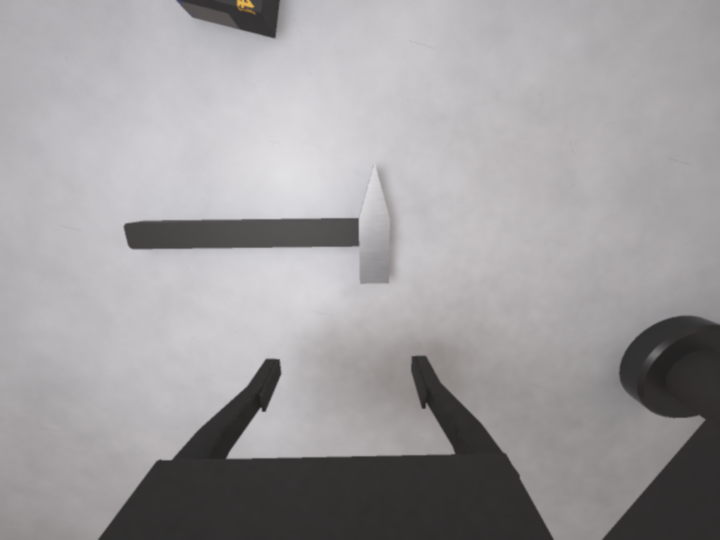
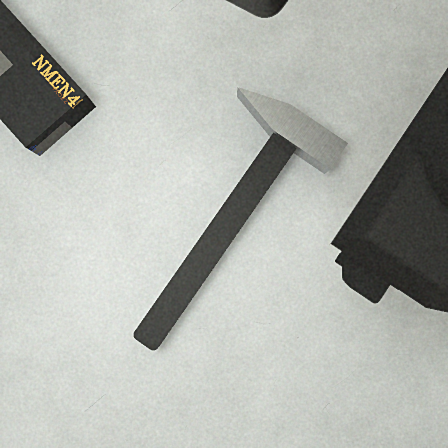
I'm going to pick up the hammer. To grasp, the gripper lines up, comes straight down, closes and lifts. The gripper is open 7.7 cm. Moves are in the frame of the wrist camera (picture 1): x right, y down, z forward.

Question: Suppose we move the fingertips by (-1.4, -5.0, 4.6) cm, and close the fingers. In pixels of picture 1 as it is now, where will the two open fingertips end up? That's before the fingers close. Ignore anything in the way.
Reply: (279, 278) and (381, 276)

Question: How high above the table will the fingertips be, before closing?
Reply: 1.4 cm

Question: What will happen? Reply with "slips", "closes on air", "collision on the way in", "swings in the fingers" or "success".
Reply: collision on the way in
